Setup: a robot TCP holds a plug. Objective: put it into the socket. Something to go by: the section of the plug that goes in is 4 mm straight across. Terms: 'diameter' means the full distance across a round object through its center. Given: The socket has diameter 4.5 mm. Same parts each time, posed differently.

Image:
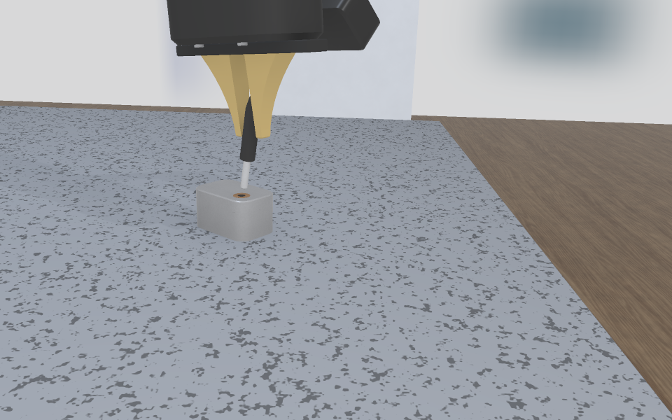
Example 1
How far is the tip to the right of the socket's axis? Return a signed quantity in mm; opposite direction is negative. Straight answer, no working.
1.3

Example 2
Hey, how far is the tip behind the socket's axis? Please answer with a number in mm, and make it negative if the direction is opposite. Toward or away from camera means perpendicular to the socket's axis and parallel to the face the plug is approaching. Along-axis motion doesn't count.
-2.4

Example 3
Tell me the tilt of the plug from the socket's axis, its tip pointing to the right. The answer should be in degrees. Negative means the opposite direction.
-7

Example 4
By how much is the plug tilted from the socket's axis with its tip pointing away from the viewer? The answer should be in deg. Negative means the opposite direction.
7
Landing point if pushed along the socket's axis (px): (243, 196)
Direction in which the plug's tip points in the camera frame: [-0.17, 0.90, 0.41]

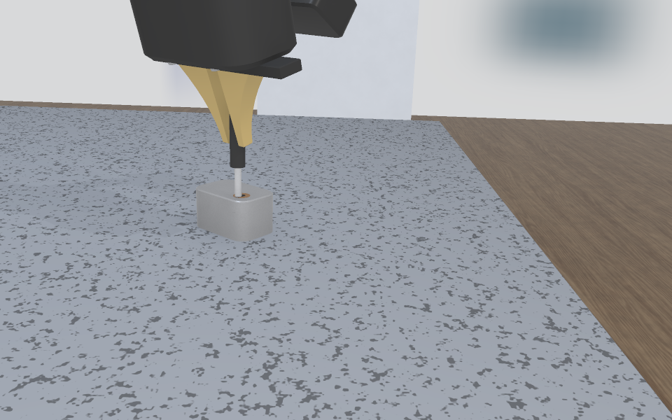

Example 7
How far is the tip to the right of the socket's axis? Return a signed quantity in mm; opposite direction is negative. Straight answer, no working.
-1.9

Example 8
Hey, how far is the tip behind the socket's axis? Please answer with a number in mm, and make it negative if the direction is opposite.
-2.9

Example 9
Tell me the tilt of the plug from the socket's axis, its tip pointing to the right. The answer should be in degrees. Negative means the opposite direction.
0

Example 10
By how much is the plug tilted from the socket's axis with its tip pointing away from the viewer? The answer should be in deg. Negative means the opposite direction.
0
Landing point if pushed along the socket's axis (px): (238, 197)
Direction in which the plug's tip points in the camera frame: [-0.03, 0.95, 0.31]

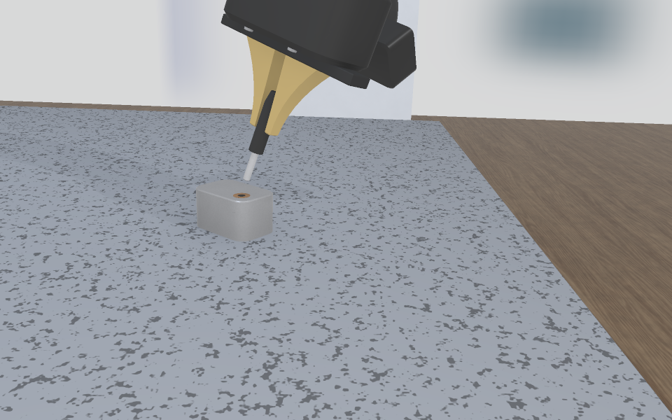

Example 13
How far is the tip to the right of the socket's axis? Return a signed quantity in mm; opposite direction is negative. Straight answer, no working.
2.7

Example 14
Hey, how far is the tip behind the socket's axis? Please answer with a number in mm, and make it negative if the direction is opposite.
2.6

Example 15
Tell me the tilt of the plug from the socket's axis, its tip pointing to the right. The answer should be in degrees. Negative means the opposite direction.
-18

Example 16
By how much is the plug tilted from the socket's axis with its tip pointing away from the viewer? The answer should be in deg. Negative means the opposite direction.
3
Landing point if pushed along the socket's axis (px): (246, 194)
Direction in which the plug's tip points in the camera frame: [-0.35, 0.89, 0.30]

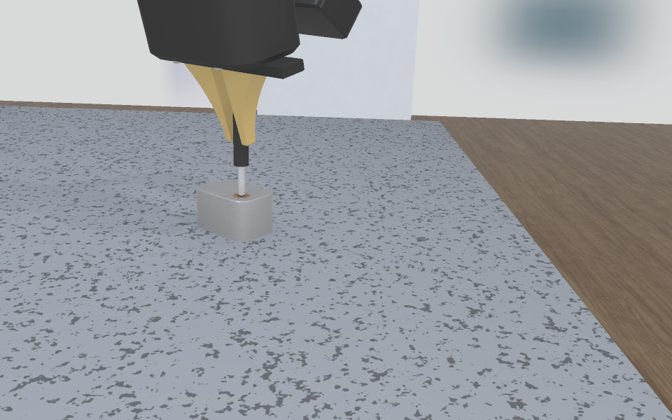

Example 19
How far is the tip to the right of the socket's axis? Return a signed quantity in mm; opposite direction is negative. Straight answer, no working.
0.0

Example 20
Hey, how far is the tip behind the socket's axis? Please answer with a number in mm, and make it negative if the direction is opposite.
0.2

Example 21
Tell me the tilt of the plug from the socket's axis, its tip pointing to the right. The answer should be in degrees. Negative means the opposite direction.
0

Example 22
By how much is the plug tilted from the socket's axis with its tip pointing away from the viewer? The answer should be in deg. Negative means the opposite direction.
0
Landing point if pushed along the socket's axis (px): (241, 195)
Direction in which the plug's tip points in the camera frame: [-0.03, 0.95, 0.31]

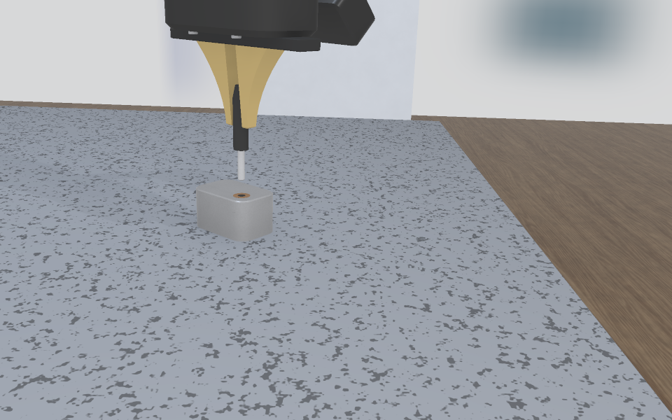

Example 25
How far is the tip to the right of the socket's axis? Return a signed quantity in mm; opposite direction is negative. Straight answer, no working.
0.0

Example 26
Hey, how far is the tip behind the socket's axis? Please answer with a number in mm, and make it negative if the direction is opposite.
0.0

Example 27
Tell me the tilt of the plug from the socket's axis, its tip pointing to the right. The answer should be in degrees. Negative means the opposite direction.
0

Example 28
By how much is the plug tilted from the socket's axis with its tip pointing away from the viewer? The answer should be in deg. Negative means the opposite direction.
0
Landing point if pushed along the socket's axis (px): (241, 195)
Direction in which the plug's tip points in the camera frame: [-0.03, 0.95, 0.31]

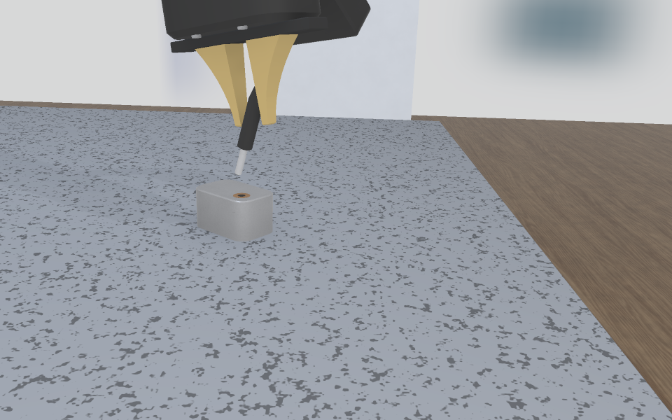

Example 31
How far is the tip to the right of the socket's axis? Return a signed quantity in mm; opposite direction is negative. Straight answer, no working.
-1.9

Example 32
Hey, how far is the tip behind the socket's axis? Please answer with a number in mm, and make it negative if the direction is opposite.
1.9

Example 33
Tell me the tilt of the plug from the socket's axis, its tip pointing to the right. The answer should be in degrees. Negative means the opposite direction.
-13

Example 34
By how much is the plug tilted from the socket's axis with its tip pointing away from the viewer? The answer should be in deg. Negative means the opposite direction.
14
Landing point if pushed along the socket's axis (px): (238, 194)
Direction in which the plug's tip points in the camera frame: [-0.29, 0.83, 0.49]

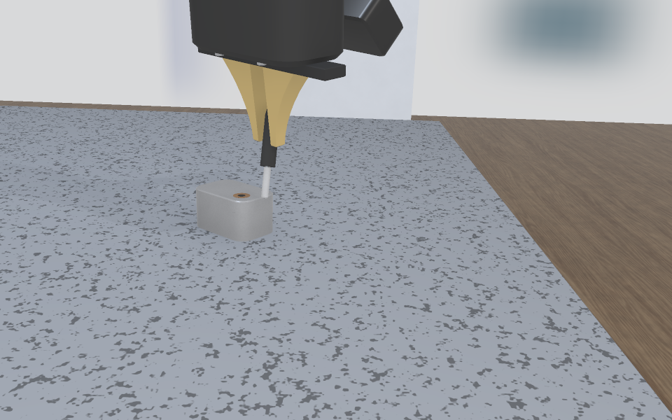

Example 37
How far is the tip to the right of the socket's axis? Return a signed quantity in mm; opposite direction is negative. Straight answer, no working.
13.0

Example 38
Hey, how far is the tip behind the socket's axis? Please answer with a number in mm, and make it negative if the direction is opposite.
-11.0

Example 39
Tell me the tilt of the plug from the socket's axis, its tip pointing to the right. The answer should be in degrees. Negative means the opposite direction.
-6

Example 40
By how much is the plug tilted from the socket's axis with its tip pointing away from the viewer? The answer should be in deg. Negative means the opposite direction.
-18
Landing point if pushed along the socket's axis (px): (264, 201)
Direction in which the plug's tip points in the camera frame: [-0.10, 1.00, 0.00]
